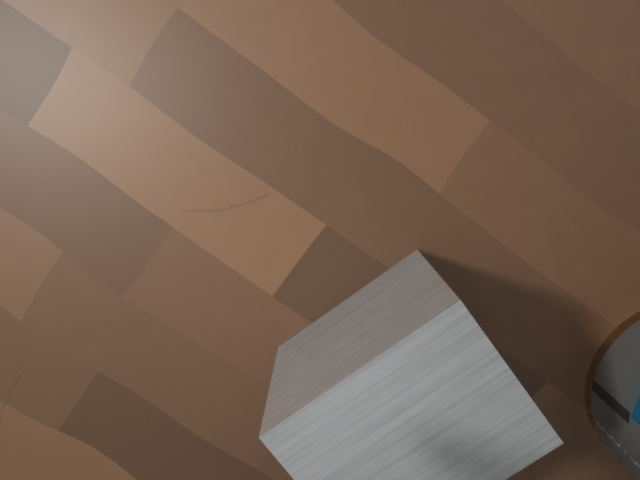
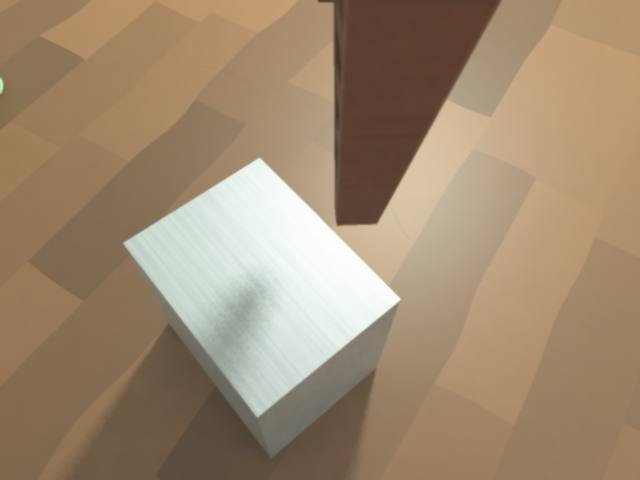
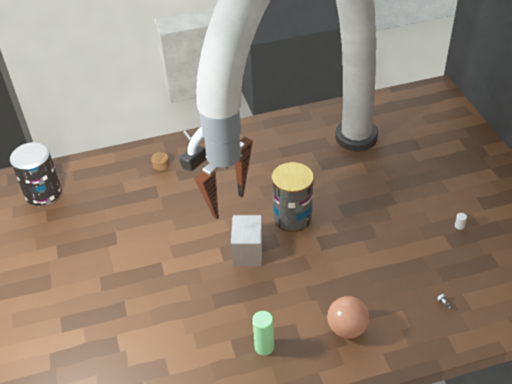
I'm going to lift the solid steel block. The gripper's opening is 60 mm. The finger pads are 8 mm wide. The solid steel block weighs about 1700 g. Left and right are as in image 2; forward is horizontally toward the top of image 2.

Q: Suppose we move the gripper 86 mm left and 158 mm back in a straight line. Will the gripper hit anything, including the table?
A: No
